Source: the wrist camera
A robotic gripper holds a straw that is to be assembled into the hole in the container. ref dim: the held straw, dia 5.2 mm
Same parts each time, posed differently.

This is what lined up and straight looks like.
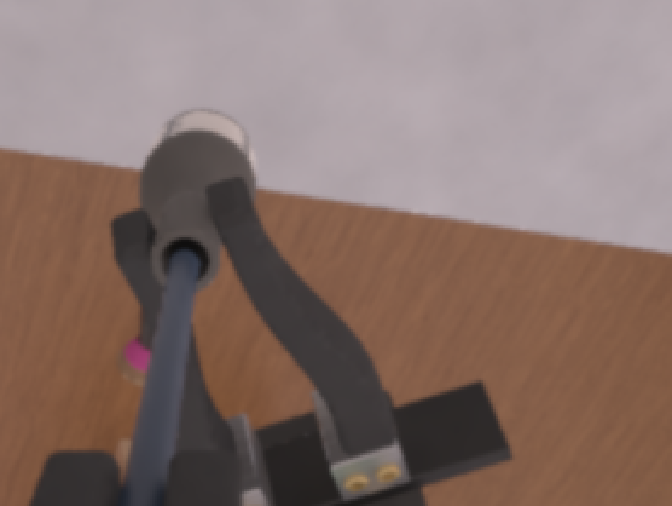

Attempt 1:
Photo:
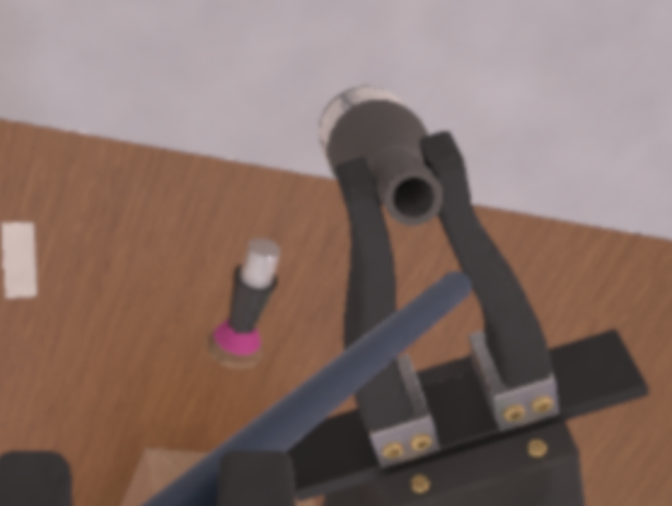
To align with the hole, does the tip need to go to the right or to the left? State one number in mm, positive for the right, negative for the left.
0.3

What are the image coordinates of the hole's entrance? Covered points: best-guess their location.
(413, 197)

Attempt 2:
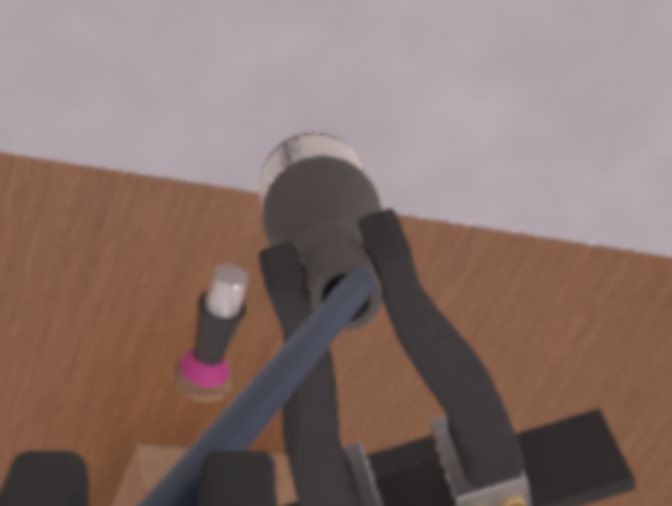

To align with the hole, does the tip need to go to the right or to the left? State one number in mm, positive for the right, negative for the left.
-3.1

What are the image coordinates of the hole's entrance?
(346, 297)

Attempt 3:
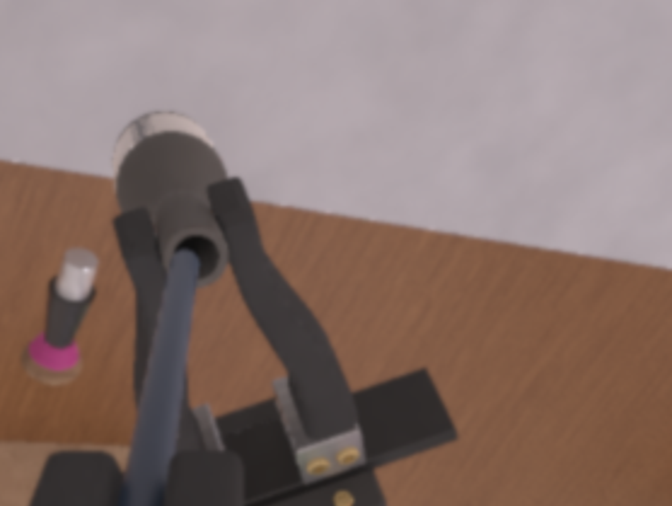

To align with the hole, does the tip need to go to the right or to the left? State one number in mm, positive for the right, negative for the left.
2.4

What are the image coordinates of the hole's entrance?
(196, 257)

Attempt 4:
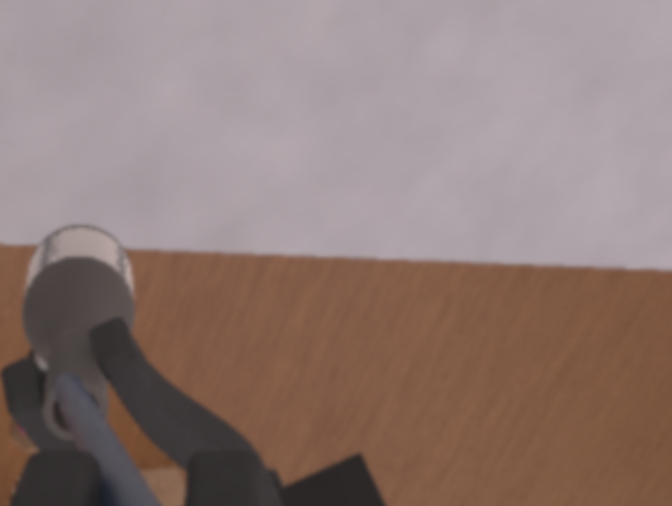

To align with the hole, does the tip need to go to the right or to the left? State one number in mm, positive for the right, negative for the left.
1.7

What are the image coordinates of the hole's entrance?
(75, 411)

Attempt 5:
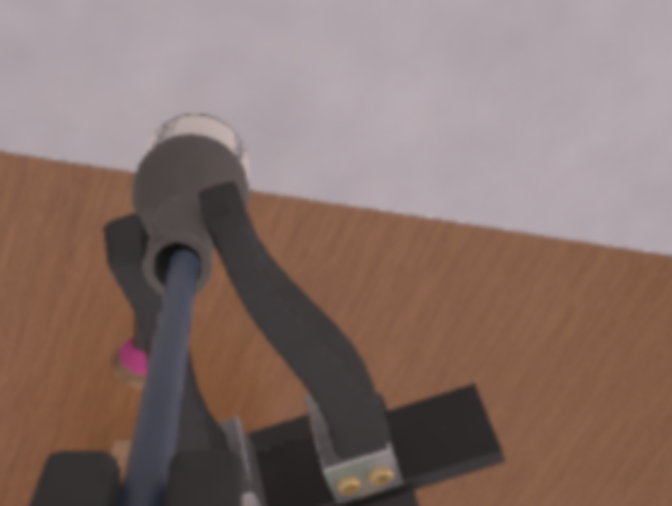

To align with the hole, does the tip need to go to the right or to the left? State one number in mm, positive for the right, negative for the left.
-1.2

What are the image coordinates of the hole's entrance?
(177, 266)
